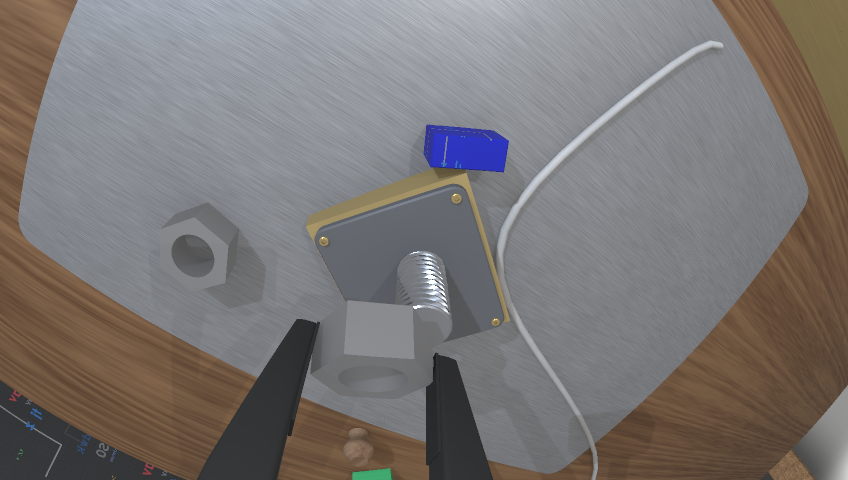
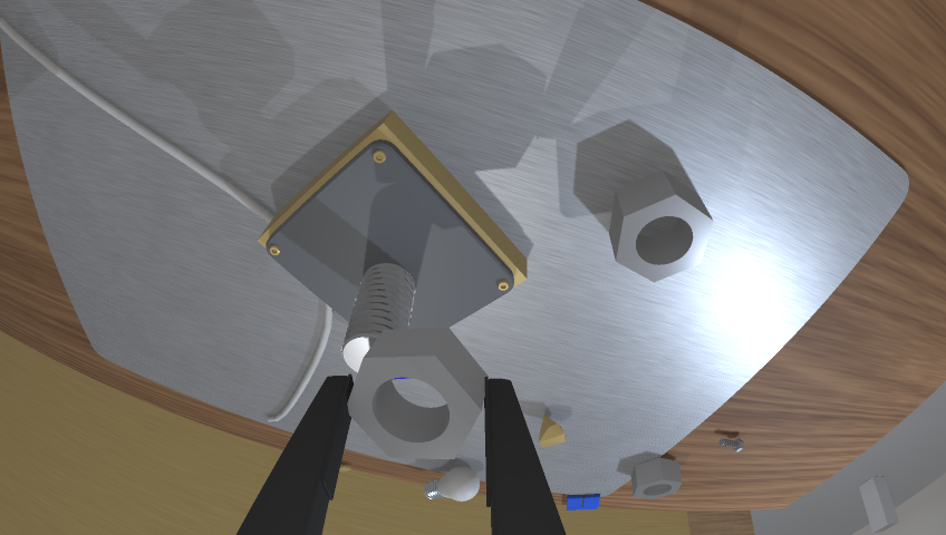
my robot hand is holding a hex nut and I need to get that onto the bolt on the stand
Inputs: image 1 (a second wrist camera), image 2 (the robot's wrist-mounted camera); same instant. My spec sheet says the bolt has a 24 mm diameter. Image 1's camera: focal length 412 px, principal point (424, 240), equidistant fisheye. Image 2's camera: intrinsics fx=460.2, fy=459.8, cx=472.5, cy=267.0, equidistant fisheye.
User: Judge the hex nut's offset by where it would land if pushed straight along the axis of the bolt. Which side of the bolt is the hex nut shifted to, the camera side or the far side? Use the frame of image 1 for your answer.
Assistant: The camera side, 6 mm.
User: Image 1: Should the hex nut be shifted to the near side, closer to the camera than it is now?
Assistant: No
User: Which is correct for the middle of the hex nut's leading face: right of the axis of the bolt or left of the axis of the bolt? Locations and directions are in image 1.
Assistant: Left
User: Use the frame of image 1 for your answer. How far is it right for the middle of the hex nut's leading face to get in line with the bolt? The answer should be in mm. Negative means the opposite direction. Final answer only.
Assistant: 19
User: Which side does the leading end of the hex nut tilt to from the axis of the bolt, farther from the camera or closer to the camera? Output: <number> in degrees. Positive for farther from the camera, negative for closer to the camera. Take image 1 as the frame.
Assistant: -20.0
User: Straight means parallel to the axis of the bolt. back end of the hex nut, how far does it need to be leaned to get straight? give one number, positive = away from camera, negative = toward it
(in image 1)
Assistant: -20.0°
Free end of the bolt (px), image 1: (423, 328)
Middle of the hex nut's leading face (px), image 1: (374, 329)
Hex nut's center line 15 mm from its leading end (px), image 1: (373, 365)
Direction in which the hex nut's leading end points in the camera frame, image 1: [-0.04, -0.75, 0.66]
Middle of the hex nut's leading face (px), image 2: (425, 378)
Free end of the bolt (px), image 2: (372, 358)
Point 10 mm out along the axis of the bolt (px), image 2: (367, 379)
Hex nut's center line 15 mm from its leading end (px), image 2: (414, 402)
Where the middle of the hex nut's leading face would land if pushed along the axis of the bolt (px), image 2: (426, 359)
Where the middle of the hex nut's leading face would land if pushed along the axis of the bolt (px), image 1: (375, 315)
